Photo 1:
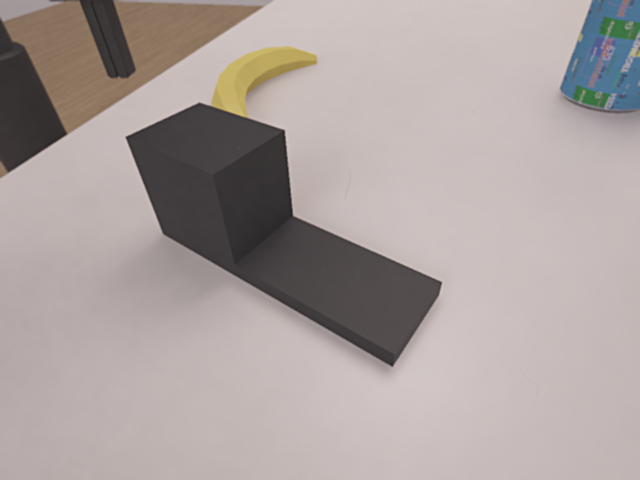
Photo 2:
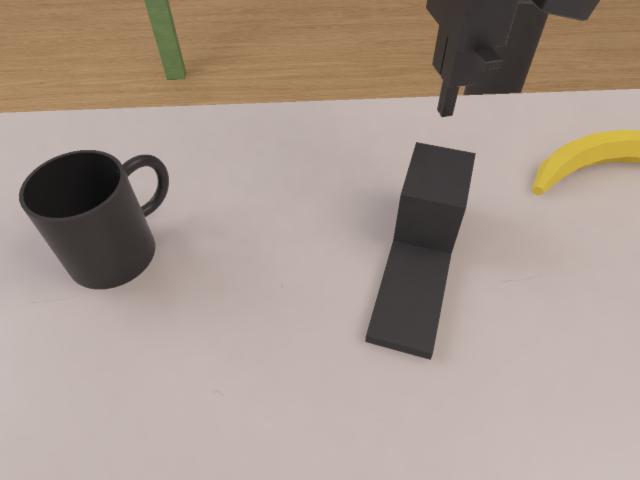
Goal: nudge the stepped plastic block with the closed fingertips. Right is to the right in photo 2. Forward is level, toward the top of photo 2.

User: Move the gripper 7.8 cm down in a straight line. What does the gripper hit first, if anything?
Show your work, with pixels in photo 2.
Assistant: Path of the gripper's tip: (444, 113) to (429, 182)
Height above the table: 8.9 cm to 1.0 cm
After 5.2 cm, a finger hits the stepped plastic block at (435, 145).
Answer: The stepped plastic block
